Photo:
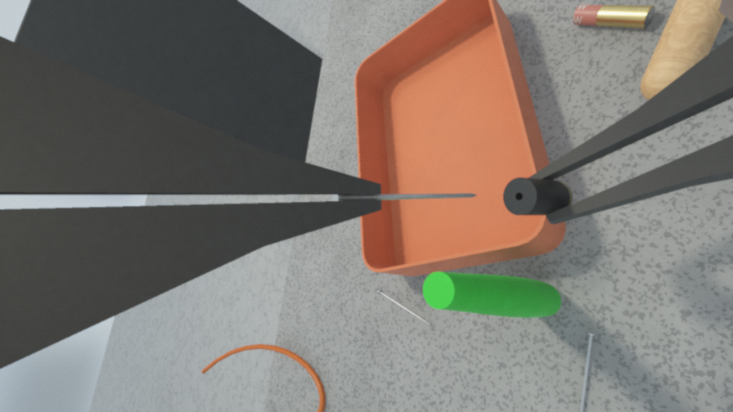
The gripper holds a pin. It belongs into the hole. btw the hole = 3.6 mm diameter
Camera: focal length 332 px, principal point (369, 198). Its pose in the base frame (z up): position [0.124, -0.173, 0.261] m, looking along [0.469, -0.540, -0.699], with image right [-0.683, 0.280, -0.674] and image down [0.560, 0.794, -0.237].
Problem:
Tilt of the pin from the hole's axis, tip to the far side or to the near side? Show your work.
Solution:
Tip at (476, 195)
50 mm back along its center line: (381, 197)
If it were straight, that would be at (378, 191)
The difference has a component of 3.0 px to the near side
At about 1.42 px/mm, that's 3.0 / 1.42 = 2.1 mm
Its back end leans asin(2.1 / 50) = 2° that way, so its tip points to the far side
Answer: Far side
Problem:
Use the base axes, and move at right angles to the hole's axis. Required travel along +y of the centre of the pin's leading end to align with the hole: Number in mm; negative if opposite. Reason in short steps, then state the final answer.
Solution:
Move toward the bottom of the picture ≈ -0.3 mm, along [0.60, 0.77, -0.23]
Move to the far side ≈ -6.8 mm, along [0.72, -0.64, -0.27]
y: -0.3 × 0.77 + -6.8 × -0.64 = 4.1 mm
Answer: 4.1
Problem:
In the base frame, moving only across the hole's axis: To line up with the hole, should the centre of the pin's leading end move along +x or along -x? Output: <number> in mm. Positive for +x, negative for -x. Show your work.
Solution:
Move toward the bottom of the picture ≈ -0.3 mm, along [0.60, 0.77, -0.23]
Move to the far side ≈ -6.8 mm, along [0.72, -0.64, -0.27]
x: -0.3 × 0.6 + -6.8 × 0.72 = -5.1 mm
Answer: -5.1
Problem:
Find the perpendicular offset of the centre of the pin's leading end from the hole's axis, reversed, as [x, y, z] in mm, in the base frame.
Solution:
[-5.0, 4.1, 1.9]
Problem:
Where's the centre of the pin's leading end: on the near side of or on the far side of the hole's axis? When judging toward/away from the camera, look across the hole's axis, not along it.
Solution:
Far side
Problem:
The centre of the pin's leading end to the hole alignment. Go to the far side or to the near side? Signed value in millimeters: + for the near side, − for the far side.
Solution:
6.8
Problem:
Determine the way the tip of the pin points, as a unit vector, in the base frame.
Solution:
[-0.35, -0.06, -0.94]
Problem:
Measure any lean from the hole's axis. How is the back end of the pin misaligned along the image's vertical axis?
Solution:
Tilted down
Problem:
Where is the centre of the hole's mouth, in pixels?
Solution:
(519, 196)
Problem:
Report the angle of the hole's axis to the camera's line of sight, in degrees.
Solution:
37
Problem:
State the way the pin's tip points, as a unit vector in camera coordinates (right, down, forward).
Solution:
[0.85, -0.02, 0.52]
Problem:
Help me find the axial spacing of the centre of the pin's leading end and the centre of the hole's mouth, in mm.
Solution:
19.2
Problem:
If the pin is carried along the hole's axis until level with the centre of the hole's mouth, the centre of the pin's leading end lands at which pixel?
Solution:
(506, 196)
